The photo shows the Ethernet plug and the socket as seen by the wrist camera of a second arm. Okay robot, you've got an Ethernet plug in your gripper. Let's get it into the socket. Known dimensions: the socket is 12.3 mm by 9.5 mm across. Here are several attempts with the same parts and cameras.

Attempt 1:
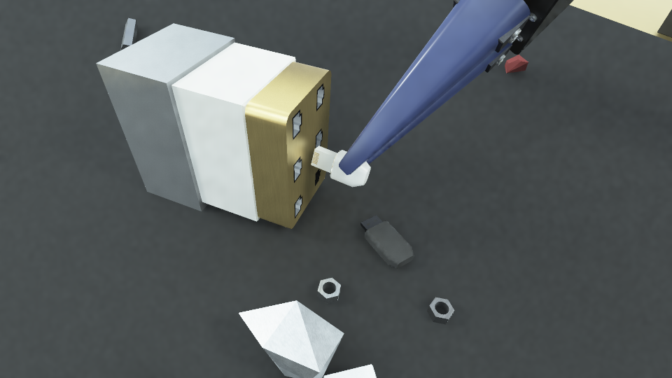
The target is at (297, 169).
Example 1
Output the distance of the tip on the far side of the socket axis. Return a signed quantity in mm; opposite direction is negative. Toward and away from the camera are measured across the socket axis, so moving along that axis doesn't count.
13.8
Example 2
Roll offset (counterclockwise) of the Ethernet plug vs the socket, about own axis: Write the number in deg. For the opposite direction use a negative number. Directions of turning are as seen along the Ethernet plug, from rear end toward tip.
-16
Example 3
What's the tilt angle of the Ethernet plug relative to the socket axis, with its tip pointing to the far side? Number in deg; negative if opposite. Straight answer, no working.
0
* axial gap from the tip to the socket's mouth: 3.6 mm

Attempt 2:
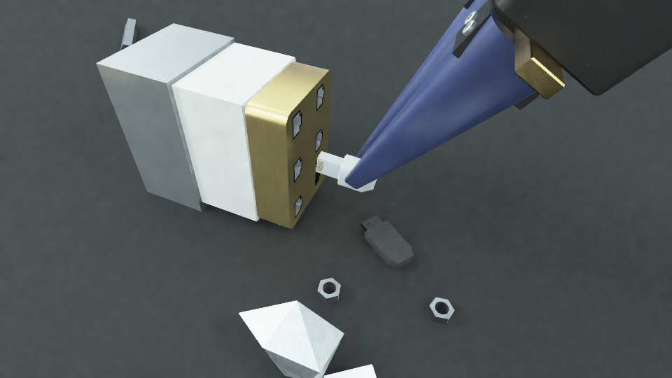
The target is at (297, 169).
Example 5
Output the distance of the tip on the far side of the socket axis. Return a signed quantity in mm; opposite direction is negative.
0.7
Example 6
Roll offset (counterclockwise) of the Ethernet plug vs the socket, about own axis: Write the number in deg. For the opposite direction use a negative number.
2
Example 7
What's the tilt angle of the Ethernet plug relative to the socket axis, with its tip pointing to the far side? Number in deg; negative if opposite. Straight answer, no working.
-6
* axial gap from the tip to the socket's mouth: 11.0 mm

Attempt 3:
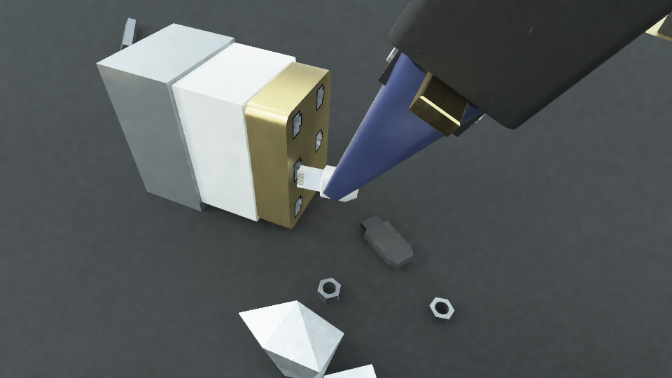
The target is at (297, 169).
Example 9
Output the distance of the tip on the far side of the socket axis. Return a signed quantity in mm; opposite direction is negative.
-2.6
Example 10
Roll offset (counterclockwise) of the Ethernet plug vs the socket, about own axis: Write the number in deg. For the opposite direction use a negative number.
-13
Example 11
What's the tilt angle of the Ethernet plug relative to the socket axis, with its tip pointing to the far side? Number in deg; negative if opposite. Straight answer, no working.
-8
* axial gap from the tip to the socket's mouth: 3.1 mm

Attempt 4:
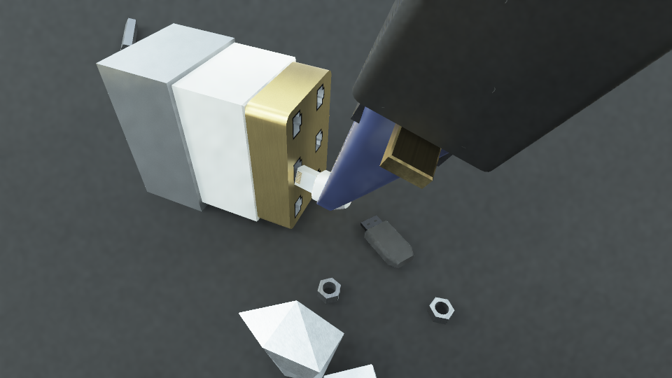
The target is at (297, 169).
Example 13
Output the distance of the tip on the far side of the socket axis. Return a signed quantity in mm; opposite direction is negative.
2.6
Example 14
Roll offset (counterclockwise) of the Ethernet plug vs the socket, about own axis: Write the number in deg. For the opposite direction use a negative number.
-18
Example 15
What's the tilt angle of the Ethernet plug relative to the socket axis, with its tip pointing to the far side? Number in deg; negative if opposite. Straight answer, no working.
8
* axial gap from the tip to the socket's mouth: 1.0 mm
